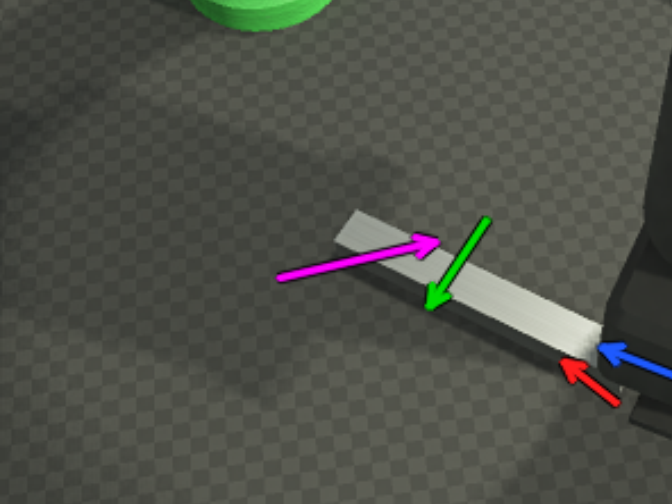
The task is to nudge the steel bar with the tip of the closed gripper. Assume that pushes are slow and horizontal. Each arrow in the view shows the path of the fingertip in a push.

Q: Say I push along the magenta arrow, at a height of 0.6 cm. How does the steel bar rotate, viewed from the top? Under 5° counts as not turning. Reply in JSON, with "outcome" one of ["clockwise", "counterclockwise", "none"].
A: {"outcome": "clockwise"}
